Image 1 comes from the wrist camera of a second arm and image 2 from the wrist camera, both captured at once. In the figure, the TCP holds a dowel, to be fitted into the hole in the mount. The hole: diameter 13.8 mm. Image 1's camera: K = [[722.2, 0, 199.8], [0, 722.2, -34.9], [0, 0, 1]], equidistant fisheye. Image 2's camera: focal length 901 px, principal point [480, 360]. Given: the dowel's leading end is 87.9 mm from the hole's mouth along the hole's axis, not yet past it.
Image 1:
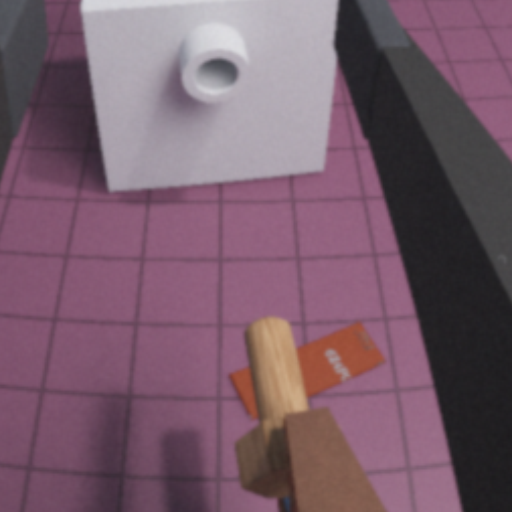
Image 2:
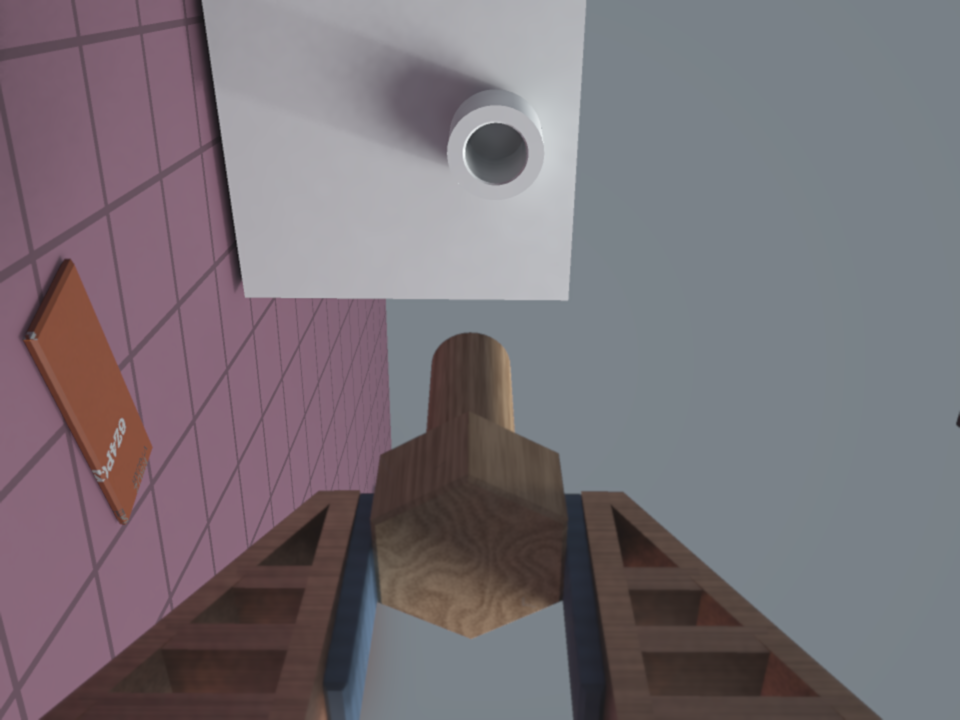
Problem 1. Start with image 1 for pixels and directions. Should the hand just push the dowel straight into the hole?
No. Shift the dowel 3.7 mm toward the viewer. Then slide it straight in.
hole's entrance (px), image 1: [216, 76]
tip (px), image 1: [265, 325]
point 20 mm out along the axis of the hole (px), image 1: [224, 119]
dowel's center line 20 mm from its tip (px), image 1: [280, 400]
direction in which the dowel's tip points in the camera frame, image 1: [-0.10, -0.49, 0.87]
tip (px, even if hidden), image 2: [470, 360]
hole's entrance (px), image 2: [495, 154]
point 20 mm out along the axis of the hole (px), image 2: [495, 185]
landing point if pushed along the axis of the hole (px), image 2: [479, 157]
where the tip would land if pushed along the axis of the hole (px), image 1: [219, 84]
